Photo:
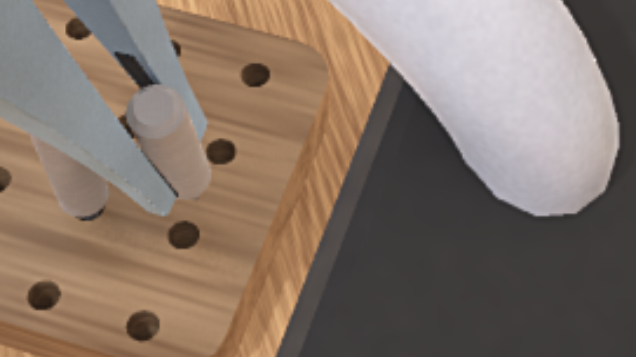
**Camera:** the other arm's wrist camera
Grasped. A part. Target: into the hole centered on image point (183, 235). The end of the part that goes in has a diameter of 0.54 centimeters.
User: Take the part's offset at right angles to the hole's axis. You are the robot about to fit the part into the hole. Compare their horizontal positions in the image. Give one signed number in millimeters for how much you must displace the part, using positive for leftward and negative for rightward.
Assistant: +5.0 mm
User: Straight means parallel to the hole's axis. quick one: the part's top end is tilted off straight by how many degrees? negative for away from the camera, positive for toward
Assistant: +8°
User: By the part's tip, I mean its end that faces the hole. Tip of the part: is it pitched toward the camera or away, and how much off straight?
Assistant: Away, 8°
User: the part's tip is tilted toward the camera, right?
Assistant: no
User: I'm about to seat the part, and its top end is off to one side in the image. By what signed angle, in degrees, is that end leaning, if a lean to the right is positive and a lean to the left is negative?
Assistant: -5°
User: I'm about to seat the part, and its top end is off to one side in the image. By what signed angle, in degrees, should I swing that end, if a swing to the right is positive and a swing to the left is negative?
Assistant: 5°
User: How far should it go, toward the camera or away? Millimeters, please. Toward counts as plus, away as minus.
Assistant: +7.5 mm
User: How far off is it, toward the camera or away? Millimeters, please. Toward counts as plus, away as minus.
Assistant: -7.5 mm
